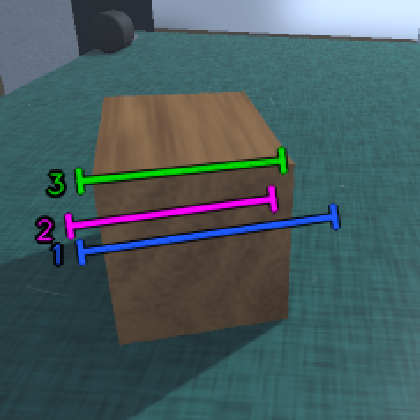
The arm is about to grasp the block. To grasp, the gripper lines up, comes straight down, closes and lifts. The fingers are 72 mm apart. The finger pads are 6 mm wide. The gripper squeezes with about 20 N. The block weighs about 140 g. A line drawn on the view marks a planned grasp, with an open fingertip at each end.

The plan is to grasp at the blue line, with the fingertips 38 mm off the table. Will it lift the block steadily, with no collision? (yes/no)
no
